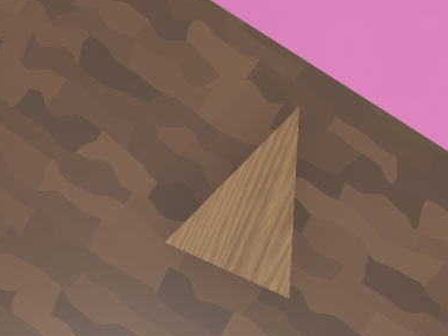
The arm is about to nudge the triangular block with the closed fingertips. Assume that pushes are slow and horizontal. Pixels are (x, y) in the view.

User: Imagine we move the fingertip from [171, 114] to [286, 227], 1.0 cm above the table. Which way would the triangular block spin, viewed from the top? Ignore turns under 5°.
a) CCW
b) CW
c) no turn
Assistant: b
